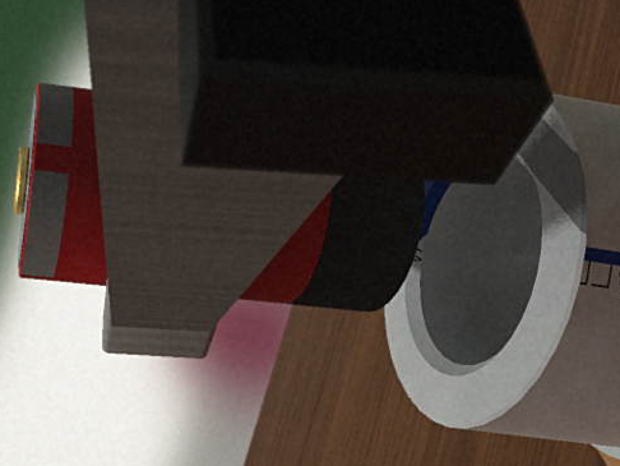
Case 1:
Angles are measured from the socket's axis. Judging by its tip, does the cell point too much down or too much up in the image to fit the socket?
up
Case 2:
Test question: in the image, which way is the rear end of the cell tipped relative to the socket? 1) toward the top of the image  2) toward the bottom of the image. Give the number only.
2
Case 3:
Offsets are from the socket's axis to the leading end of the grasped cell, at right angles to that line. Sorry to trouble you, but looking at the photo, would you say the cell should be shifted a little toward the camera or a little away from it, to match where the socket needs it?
toward
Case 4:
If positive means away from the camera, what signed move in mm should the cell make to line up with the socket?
-6 mm
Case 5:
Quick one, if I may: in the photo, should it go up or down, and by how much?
Down, 3 mm
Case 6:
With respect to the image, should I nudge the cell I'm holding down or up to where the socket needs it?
down
